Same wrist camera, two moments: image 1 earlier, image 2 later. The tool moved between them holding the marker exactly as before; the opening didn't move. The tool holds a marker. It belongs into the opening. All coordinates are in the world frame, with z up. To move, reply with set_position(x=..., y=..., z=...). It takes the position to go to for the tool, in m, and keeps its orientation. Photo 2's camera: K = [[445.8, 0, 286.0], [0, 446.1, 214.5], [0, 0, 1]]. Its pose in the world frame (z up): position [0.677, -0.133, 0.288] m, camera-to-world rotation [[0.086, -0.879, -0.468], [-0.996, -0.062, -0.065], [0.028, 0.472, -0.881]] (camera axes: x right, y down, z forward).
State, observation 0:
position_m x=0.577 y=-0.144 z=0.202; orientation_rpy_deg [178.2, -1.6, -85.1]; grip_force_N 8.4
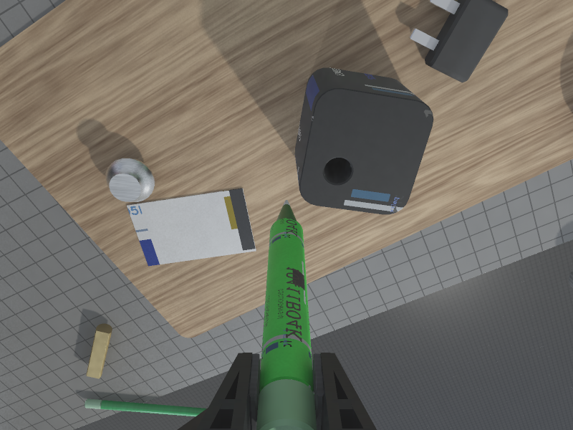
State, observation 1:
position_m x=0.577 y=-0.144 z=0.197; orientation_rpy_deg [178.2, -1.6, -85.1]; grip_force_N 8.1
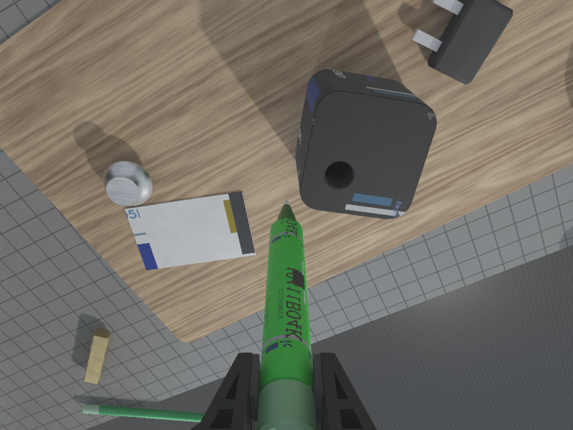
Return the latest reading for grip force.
8.1 N

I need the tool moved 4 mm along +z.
set_position(x=0.577, y=-0.144, z=0.201)

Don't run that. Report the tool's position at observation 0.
x=0.577 y=-0.144 z=0.202

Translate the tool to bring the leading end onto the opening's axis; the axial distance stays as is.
set_position(x=0.586, y=-0.173, z=0.197)
